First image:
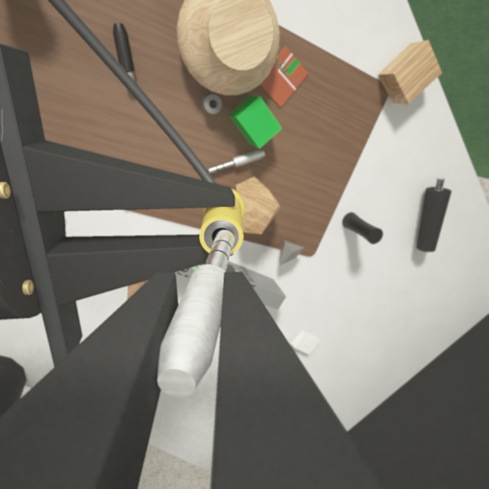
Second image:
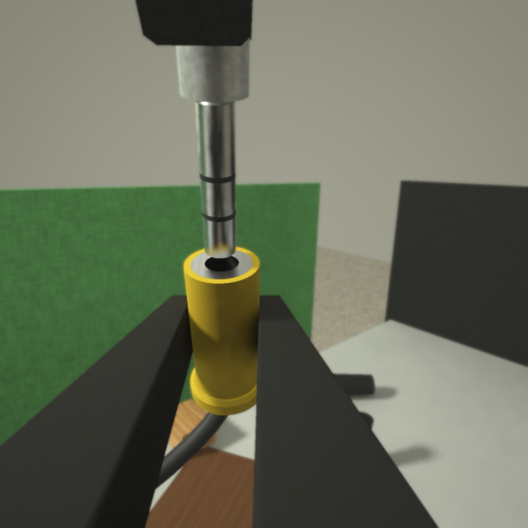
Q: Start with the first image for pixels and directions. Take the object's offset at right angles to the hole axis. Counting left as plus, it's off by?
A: -1.4 mm
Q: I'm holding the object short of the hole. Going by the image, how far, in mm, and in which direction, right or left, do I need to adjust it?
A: 1.4 mm, left
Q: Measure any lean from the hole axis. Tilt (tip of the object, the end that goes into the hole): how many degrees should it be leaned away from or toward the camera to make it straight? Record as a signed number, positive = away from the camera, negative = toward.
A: 2.3°
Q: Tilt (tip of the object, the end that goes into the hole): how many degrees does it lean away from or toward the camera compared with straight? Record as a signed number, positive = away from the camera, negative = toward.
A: -2.3°
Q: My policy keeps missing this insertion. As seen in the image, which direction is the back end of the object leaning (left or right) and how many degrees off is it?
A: Left, 6.2 degrees
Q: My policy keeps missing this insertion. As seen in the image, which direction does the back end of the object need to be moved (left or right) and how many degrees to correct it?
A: Right, 6.2 degrees
